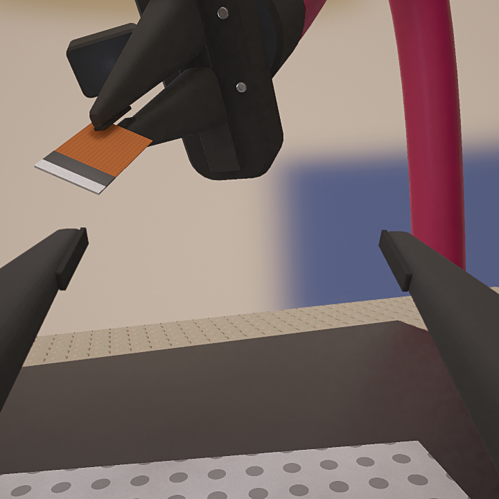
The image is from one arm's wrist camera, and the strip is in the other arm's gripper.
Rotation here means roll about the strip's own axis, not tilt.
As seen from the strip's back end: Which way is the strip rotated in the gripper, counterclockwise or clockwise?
Counterclockwise

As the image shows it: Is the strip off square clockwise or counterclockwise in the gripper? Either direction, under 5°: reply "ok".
Clockwise
